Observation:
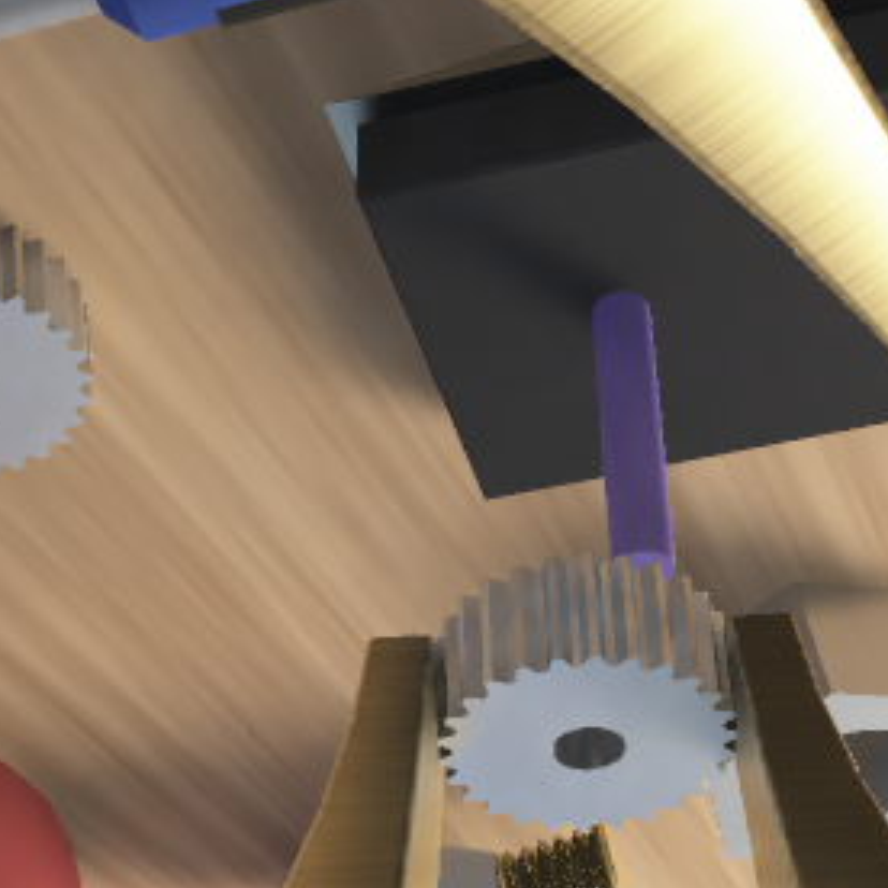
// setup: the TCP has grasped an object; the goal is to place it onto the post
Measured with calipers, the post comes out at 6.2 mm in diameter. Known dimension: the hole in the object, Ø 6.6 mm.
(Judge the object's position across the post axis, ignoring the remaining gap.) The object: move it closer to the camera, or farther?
Farther
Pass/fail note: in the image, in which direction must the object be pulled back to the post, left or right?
Right
